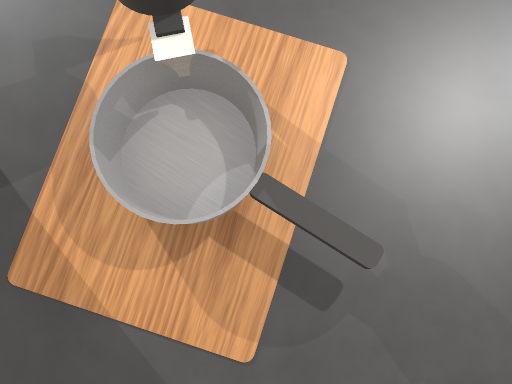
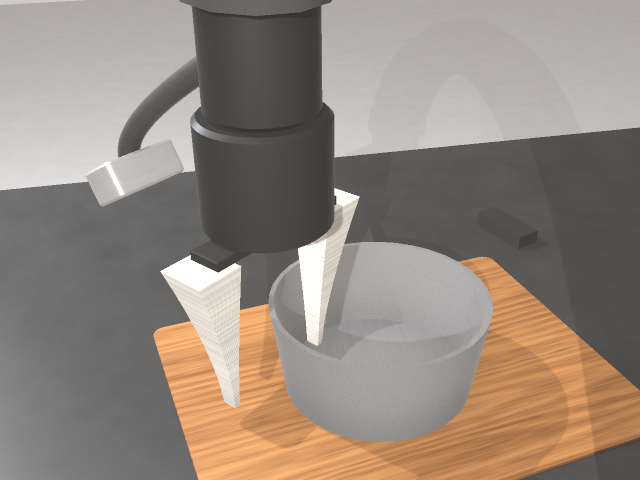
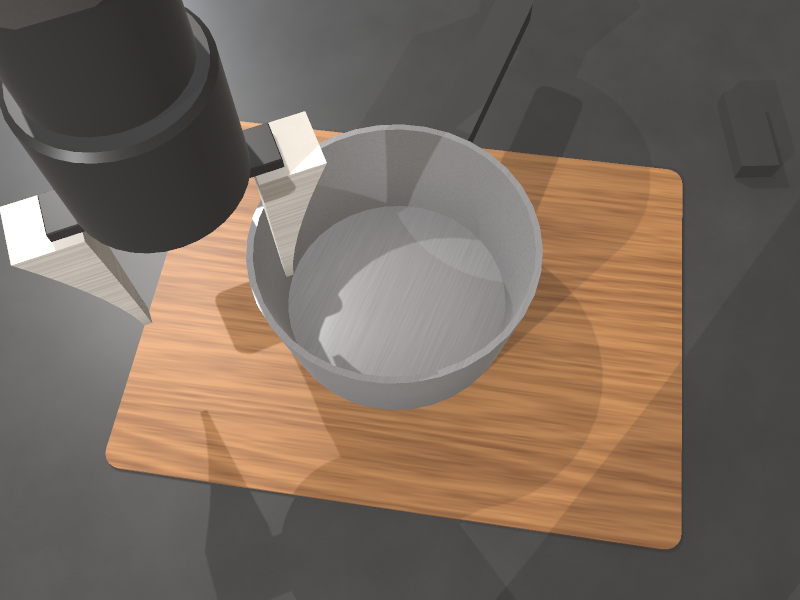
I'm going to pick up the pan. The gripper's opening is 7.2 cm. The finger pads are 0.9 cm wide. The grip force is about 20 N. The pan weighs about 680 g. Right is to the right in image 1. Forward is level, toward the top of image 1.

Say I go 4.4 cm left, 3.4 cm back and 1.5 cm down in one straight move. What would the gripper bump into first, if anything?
Nothing
